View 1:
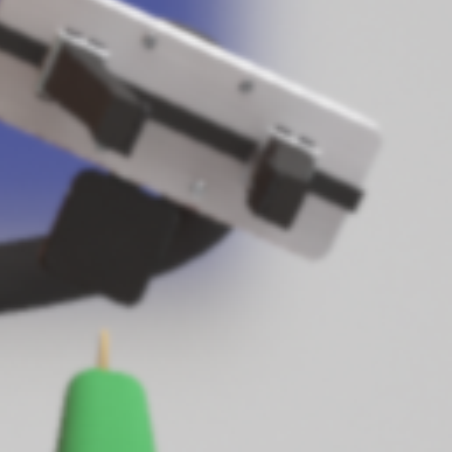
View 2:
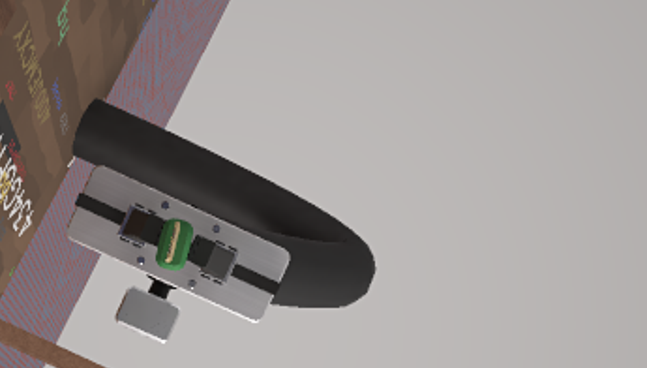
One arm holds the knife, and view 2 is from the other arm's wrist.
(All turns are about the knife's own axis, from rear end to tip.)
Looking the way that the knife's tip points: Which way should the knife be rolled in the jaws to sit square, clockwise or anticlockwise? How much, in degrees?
Anticlockwise, 9.6°
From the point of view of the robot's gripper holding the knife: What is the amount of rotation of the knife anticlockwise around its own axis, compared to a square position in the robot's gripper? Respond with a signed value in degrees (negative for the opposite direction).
-9.6
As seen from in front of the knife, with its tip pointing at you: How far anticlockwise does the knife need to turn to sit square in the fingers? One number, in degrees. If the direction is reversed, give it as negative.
-9.6
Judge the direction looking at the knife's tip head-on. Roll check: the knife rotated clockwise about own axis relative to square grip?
No
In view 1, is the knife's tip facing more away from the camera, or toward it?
Away
